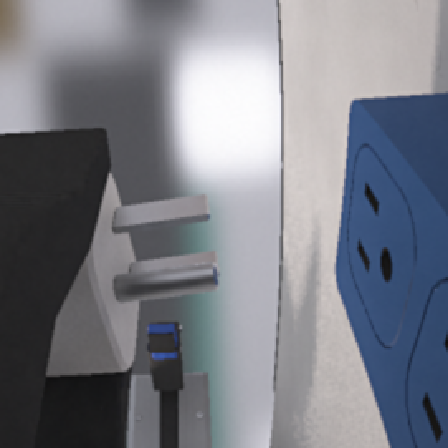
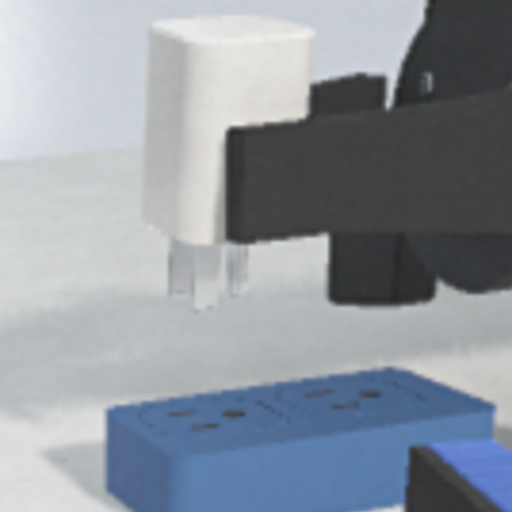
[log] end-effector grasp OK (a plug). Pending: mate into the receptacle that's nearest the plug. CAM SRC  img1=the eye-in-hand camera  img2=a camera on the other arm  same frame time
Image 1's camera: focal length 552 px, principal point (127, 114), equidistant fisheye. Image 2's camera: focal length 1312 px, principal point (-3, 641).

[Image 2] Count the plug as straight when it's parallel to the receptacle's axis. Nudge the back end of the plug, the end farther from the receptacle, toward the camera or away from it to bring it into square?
Away from it
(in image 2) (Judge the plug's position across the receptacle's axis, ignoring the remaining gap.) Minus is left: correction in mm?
1 mm
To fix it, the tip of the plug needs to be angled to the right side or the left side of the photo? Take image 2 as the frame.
It needs to be angled to the right side.
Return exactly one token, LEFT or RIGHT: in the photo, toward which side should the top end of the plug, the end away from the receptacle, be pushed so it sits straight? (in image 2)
LEFT
